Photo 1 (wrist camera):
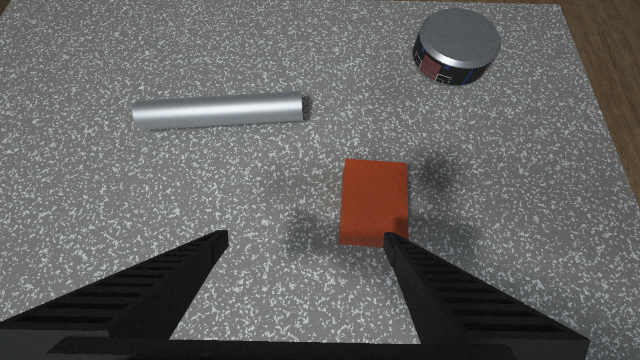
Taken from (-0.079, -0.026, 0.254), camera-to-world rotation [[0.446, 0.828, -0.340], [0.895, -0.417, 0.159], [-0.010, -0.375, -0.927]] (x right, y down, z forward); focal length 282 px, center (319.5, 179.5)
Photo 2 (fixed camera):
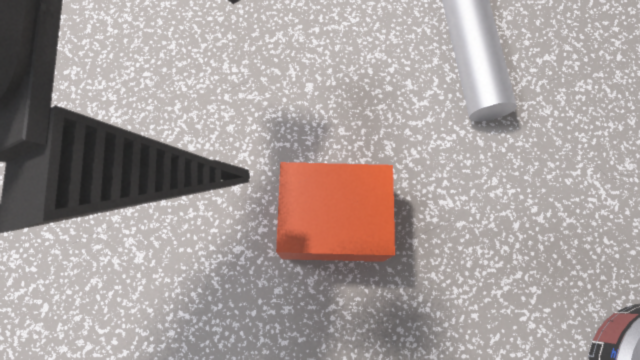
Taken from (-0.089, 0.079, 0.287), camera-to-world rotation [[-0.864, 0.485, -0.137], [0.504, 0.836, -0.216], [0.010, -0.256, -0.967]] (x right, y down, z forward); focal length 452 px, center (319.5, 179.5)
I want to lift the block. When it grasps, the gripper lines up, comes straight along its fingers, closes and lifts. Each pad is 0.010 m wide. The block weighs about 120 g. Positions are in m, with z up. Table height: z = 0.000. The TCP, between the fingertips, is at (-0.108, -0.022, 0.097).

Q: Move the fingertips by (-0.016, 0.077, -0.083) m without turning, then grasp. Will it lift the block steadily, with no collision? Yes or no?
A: Yes

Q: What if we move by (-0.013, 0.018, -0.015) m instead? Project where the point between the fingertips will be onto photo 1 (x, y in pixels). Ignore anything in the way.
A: (324, 211)

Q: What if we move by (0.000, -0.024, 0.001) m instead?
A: (265, 258)

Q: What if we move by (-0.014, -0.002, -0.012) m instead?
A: (294, 224)

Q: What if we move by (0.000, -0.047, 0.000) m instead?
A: (226, 278)

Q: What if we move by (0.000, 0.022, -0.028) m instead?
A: (338, 231)

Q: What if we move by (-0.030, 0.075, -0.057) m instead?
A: (376, 177)

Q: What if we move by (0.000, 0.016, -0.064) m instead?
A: (328, 244)

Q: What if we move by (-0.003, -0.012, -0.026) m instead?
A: (288, 249)
